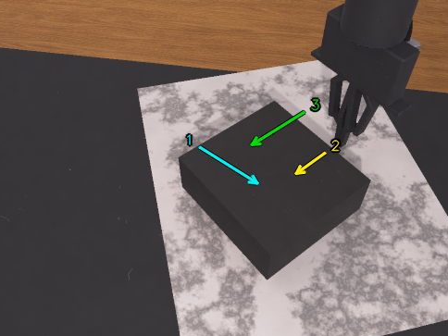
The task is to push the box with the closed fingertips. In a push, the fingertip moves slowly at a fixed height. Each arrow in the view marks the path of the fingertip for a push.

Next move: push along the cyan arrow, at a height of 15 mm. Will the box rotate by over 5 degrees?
No.
